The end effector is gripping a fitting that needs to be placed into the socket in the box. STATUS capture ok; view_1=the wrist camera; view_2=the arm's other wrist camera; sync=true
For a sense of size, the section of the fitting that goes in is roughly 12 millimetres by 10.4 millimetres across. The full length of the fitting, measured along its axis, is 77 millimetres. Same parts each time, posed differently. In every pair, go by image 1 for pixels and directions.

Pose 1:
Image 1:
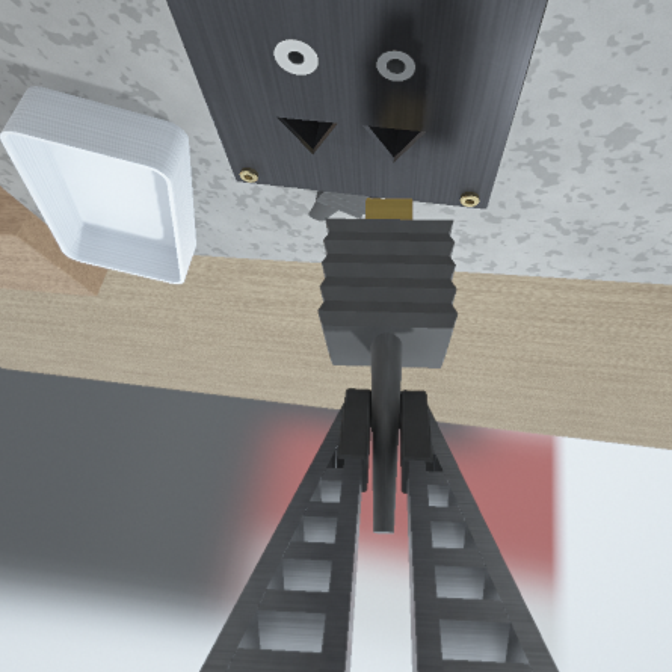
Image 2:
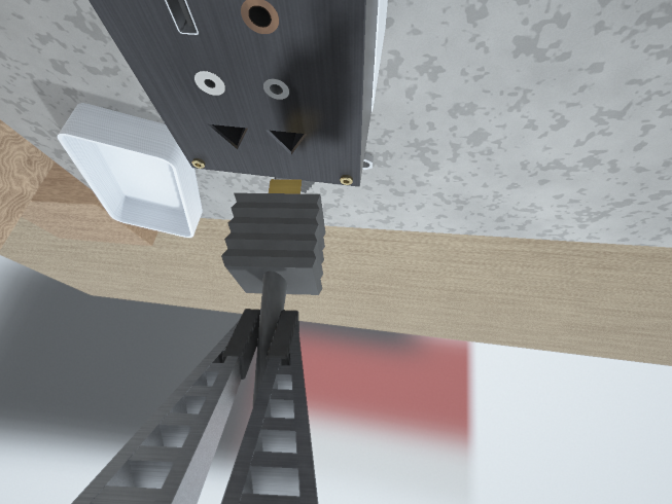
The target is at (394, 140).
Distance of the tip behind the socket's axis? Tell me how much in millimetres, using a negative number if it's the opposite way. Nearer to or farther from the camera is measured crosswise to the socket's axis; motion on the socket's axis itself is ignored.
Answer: 13
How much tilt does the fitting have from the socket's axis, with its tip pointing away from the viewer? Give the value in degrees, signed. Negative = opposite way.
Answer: 1
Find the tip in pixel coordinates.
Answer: (389, 205)
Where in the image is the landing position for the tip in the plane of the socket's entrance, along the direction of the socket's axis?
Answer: (394, 172)
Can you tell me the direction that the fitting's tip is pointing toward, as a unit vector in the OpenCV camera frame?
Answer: [0.04, -0.88, 0.48]

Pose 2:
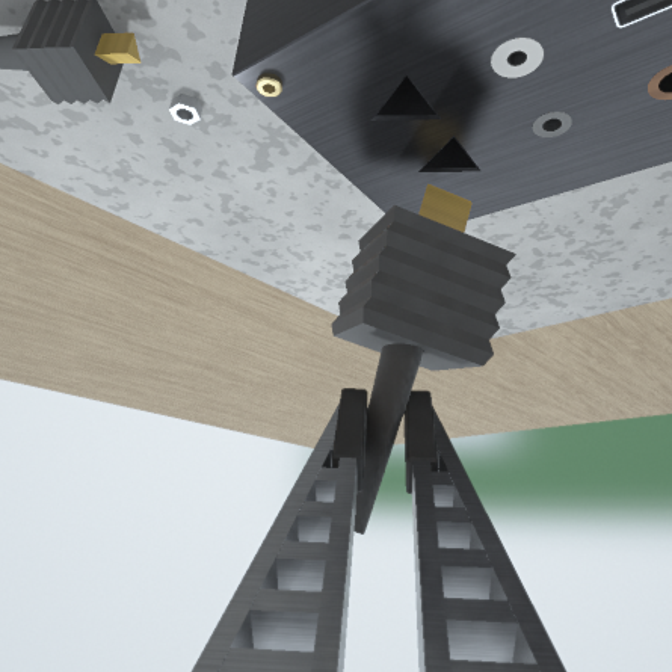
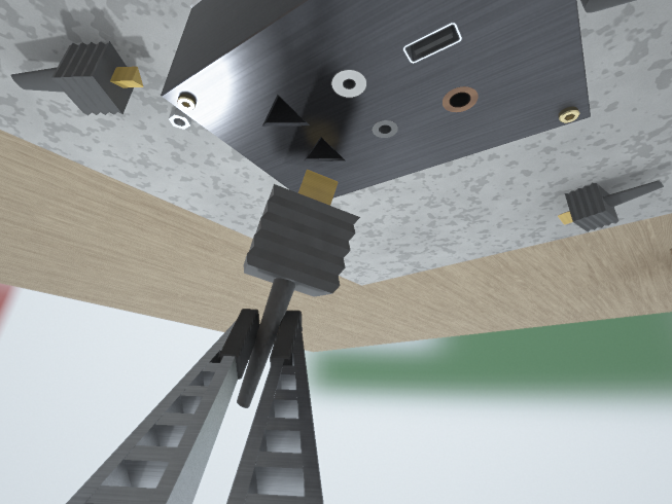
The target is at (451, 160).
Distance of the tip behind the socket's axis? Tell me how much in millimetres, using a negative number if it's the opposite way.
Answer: 6
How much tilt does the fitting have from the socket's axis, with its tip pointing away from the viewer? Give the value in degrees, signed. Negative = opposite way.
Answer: -7
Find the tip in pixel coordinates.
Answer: (444, 197)
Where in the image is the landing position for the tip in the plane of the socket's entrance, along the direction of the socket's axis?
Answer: (443, 176)
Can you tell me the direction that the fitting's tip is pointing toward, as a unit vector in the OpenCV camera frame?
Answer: [0.29, -0.91, 0.30]

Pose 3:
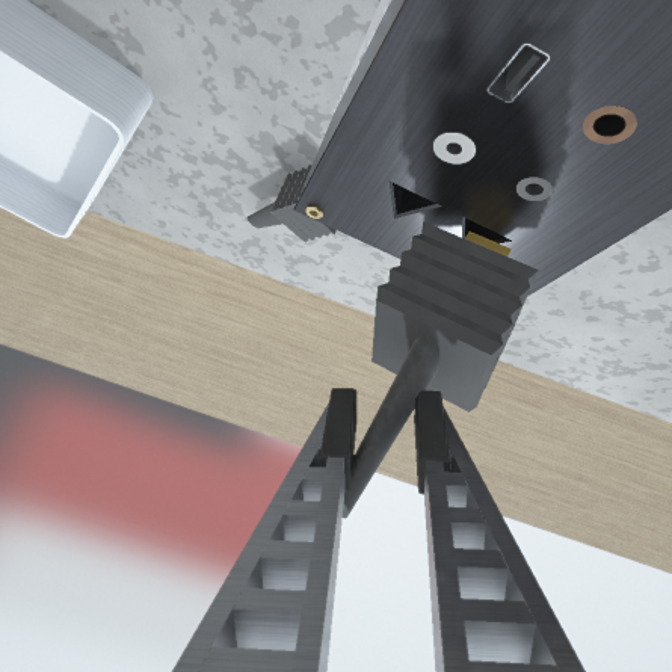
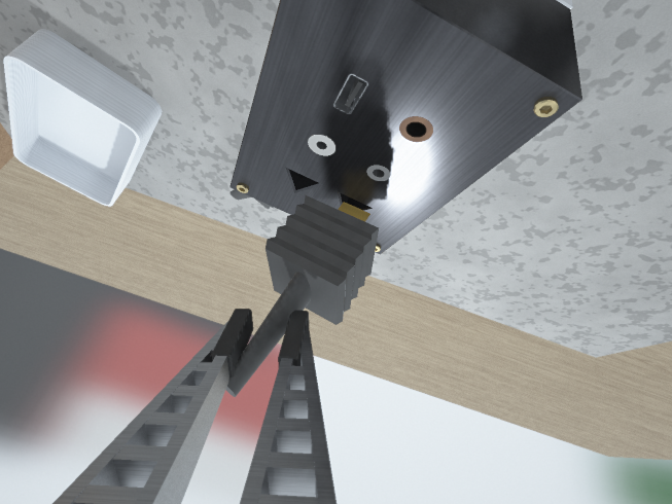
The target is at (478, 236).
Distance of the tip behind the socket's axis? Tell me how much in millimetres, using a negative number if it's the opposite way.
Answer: 1
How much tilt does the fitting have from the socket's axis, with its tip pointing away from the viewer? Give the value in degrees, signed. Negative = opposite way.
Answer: 7
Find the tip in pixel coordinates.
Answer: (487, 248)
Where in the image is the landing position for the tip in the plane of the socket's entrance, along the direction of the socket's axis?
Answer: (489, 241)
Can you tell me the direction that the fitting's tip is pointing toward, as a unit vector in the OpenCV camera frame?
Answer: [0.50, -0.66, 0.56]

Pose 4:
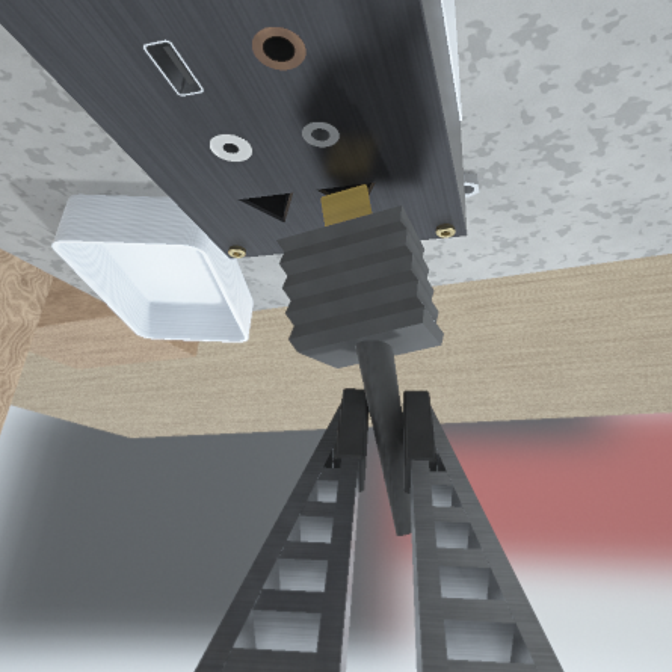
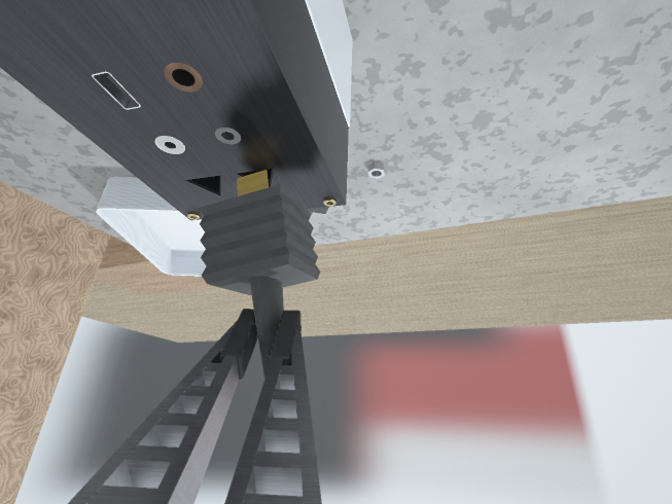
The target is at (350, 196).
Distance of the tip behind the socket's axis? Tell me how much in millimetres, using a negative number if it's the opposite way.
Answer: -3
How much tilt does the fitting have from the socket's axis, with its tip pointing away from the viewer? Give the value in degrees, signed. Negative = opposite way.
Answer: -7
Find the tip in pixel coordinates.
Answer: (347, 196)
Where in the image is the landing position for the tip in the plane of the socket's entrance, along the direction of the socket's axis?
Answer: (347, 189)
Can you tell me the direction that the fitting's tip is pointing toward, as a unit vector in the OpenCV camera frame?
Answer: [-0.17, -0.92, 0.36]

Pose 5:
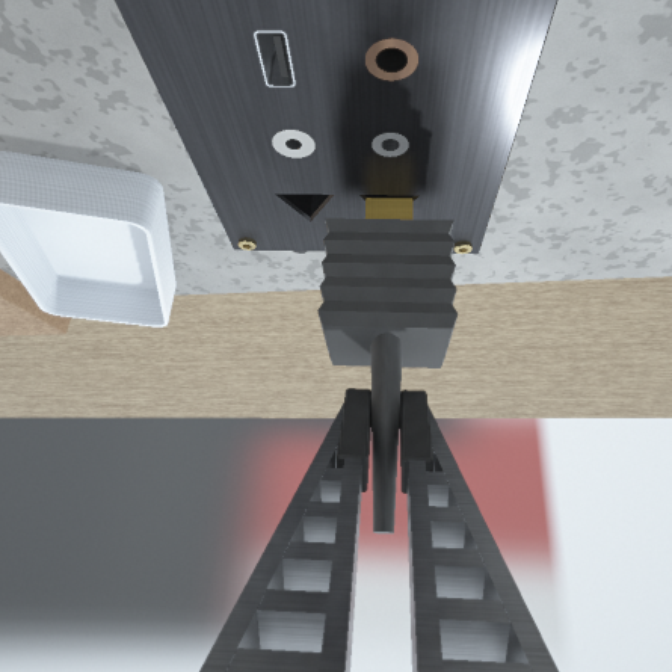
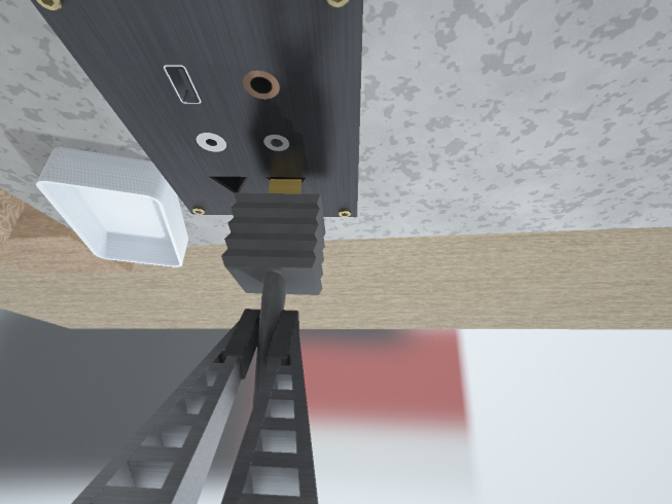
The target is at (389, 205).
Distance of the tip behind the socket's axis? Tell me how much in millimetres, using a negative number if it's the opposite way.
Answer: 0
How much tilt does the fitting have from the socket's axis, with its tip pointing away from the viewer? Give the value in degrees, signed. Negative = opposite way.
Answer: 0
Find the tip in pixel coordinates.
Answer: (389, 205)
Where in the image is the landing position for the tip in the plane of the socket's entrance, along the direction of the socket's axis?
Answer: (389, 205)
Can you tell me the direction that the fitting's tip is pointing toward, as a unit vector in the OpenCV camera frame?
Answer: [0.04, -0.88, 0.48]

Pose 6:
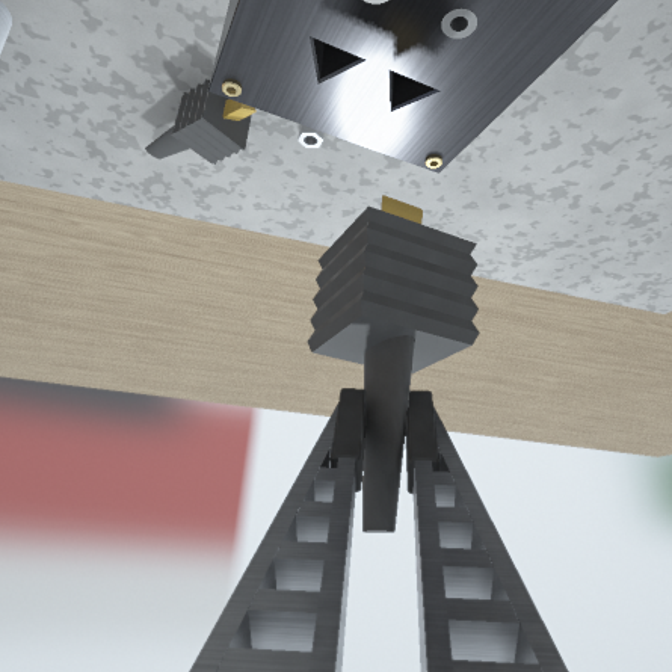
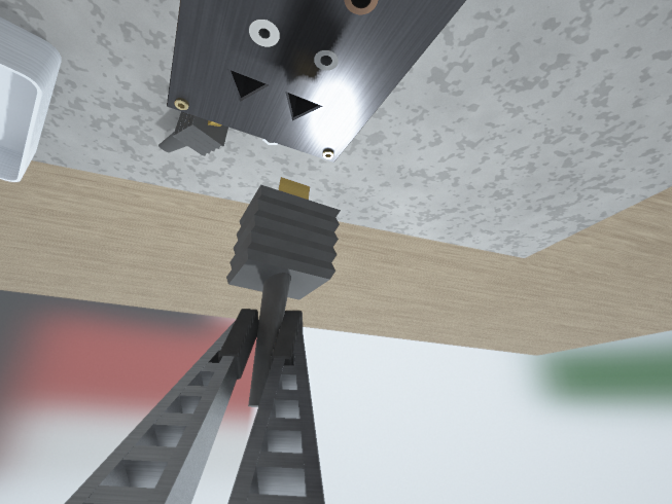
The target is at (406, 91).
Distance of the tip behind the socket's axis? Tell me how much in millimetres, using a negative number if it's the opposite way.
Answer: 13
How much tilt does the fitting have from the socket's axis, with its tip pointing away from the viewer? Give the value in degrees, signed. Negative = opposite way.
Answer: 1
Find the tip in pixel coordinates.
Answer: (396, 207)
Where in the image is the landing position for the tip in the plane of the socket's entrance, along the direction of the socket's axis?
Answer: (397, 125)
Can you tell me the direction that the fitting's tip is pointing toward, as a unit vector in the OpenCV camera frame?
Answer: [0.08, -0.87, 0.49]
